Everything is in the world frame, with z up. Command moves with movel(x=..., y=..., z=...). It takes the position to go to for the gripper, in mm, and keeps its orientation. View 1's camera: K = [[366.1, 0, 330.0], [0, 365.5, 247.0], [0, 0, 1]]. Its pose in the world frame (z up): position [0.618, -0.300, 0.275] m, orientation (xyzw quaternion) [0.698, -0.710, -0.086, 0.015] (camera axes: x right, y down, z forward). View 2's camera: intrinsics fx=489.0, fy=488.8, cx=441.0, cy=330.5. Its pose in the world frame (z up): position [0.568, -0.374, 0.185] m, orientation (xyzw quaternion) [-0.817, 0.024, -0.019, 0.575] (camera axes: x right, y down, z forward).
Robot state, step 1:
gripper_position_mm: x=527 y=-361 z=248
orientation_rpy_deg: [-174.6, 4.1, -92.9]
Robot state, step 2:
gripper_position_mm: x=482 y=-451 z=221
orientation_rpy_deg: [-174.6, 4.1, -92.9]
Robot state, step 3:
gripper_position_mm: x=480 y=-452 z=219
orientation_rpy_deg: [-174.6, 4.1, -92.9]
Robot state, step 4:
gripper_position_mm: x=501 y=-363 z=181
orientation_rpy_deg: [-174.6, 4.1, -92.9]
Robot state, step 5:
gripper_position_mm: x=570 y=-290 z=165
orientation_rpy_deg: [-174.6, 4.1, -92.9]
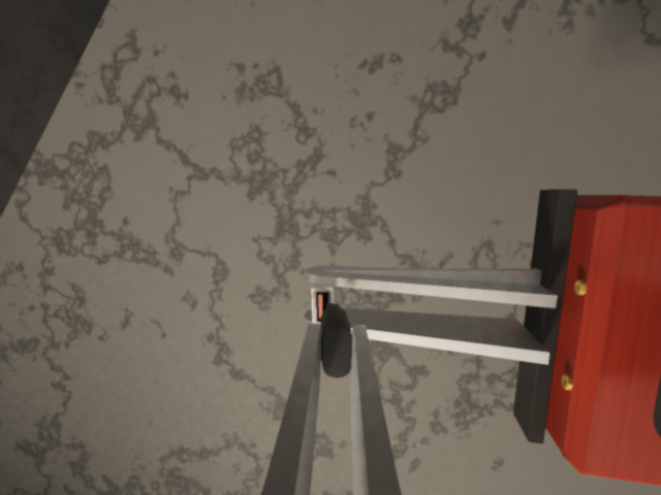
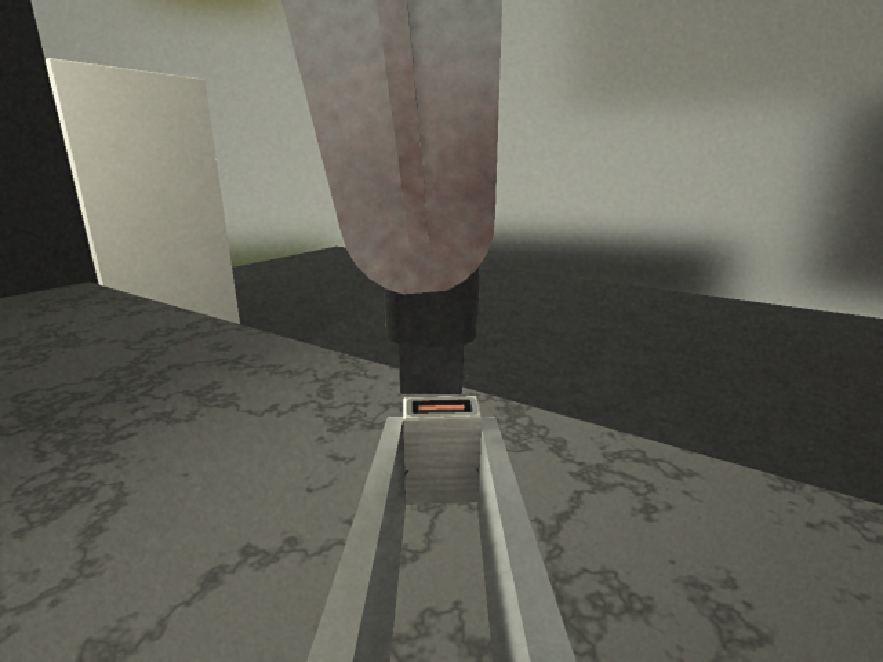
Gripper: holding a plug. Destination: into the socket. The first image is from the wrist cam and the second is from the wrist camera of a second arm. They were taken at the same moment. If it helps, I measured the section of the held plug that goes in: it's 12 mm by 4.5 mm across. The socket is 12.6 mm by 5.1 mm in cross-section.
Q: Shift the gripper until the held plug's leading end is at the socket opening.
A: movel(x=572, y=-286, z=159)
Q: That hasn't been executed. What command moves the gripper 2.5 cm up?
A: movel(x=570, y=-290, z=190)
